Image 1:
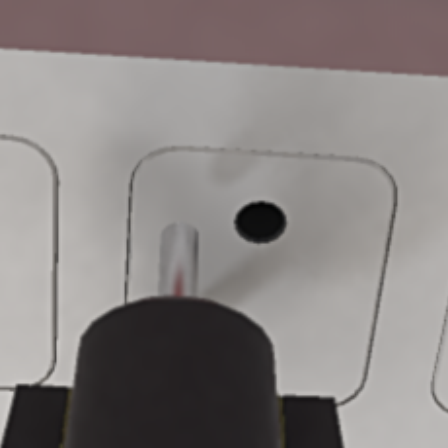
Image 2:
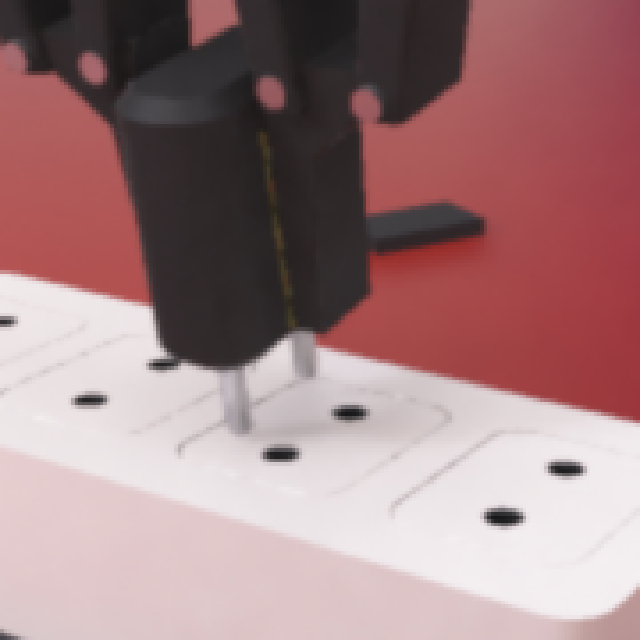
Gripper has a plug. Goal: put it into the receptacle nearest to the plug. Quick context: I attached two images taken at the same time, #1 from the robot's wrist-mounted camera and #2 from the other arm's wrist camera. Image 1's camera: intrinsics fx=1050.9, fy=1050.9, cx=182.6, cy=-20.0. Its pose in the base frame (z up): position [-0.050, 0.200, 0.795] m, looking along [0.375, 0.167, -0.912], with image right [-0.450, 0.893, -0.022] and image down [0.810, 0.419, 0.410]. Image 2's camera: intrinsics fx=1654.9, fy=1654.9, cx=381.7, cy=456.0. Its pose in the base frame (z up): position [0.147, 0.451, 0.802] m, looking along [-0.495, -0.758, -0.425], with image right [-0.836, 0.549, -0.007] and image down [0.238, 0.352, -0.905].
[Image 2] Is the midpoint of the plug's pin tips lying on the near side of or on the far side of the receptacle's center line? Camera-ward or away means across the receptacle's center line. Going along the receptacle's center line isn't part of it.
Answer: far side
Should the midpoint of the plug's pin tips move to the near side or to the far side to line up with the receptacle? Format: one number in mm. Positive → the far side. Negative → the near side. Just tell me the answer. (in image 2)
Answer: -6.6
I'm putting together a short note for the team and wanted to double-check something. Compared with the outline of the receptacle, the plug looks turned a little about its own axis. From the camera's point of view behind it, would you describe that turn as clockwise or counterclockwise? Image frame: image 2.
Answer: Counterclockwise
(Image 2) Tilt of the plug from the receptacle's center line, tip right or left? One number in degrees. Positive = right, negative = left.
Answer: 5
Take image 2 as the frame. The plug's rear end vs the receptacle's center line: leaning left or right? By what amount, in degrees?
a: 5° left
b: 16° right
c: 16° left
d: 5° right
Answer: a
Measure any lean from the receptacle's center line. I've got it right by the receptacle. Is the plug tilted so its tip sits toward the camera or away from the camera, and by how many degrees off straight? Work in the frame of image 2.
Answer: Tip away from the camera, 7°
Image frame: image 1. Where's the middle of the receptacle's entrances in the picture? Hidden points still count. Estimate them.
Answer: (253, 286)
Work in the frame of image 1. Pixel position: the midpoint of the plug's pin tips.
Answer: (178, 289)
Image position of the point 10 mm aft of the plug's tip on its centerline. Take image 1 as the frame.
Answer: (175, 360)
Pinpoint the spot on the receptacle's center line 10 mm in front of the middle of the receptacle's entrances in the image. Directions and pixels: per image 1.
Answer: (257, 345)
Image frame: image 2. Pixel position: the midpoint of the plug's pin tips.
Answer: (274, 400)
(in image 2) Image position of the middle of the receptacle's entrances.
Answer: (316, 432)
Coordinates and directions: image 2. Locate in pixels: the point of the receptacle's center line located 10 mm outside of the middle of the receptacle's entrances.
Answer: (315, 374)
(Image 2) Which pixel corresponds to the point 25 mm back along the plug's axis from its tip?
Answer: (254, 261)
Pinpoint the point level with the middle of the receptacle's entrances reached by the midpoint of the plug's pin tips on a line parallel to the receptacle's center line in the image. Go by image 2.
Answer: (275, 417)
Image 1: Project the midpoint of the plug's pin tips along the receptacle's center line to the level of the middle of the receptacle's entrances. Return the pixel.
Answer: (178, 272)
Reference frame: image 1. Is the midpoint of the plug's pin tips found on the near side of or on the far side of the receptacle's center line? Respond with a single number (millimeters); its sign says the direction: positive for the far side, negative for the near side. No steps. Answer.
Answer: -2.1
